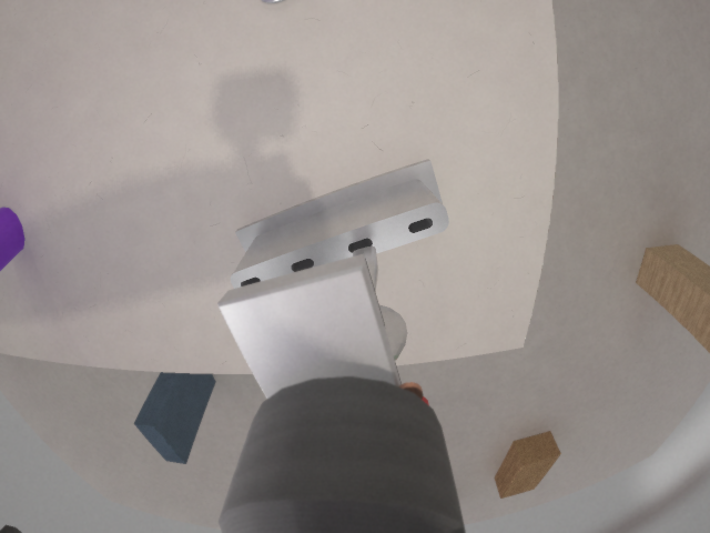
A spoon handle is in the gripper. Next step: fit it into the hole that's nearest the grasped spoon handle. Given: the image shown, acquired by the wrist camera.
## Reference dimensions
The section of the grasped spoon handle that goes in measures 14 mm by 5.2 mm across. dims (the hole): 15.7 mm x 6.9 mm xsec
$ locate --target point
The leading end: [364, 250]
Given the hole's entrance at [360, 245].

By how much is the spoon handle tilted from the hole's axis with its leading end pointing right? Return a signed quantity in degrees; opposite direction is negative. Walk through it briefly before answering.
Leading end at [364, 250]
10 mm back along its center line: [364, 255]
If it were straight, that would be at [365, 257]
The difference has a component of 0.5 px left
At about 1.75 px/mm, that's 0.5 / 1.75 = 0.3 mm
Its tail end leans asin(0.3 / 10) = 2° that way, so its leading end points right
Answer: +2

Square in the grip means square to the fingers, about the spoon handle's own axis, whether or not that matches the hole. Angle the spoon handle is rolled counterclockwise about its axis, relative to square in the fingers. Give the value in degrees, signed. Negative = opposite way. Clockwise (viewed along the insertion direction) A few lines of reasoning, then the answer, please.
Across its leading end, its midline runs from [357, 251] to [371, 248]
Square in the fingers, that would run from [357, 251] to [371, 248]
So it's rolled about 0°
Answer: 0

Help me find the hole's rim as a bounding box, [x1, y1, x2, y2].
[348, 238, 372, 253]

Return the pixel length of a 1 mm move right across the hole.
1.6

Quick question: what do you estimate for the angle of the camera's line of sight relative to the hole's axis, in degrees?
24

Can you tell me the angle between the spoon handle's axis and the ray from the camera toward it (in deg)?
18

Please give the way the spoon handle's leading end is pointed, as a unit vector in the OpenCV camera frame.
[0.02, -0.35, 0.94]

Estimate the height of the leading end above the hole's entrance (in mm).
6.7

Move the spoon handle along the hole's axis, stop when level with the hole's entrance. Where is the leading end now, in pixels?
[363, 245]

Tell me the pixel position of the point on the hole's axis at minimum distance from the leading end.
[360, 250]
